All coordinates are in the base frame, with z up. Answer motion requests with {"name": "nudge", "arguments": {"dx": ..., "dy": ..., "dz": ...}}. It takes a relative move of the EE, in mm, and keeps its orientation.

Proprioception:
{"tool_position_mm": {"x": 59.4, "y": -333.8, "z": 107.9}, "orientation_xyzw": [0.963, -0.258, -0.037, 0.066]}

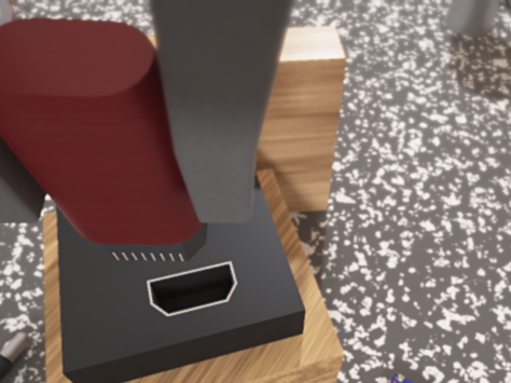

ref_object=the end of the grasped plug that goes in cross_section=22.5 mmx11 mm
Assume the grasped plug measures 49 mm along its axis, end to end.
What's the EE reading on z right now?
107.9

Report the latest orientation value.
[0.963, -0.258, -0.037, 0.066]

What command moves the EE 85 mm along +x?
{"name": "nudge", "arguments": {"dx": 85.0, "dy": 0.0, "dz": 0.0}}

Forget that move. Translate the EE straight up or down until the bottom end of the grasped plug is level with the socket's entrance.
{"name": "nudge", "arguments": {"dx": 0.0, "dy": 0.0, "dz": -33.1}}
